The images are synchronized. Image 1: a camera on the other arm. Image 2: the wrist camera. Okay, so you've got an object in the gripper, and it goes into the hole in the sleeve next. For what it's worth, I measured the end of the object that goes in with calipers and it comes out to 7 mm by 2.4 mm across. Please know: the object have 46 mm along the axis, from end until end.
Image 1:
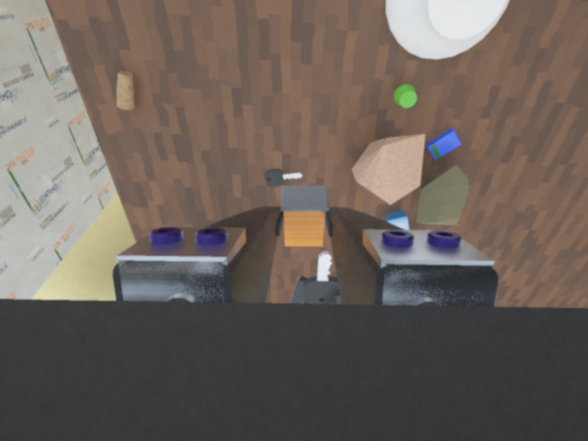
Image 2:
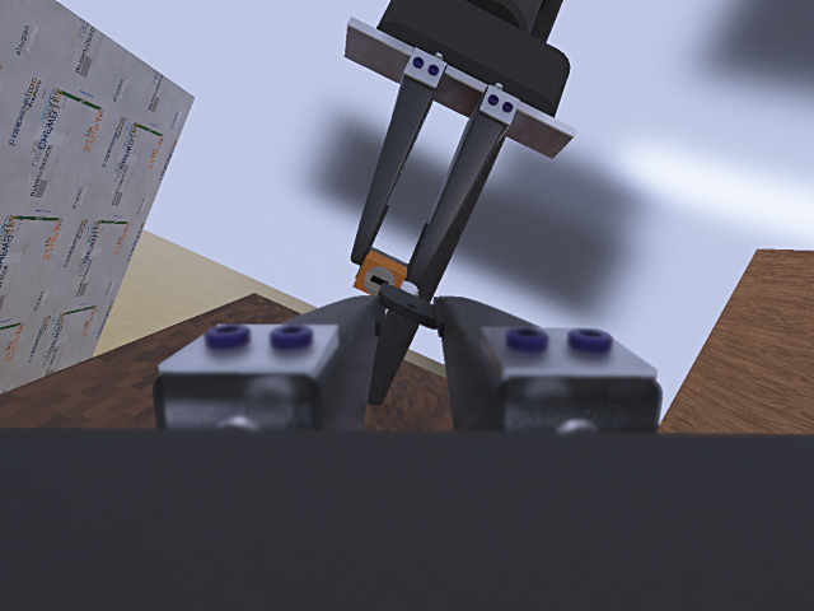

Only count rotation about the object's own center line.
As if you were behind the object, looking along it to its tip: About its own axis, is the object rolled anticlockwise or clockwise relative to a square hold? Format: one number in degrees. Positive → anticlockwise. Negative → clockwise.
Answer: -25

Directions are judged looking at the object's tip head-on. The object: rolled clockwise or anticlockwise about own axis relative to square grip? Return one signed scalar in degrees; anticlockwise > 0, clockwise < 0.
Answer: 25

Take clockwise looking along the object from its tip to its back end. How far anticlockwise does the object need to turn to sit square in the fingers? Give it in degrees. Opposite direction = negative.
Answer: -25

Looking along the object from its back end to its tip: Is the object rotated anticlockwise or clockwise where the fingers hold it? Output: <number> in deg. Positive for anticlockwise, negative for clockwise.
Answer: -25
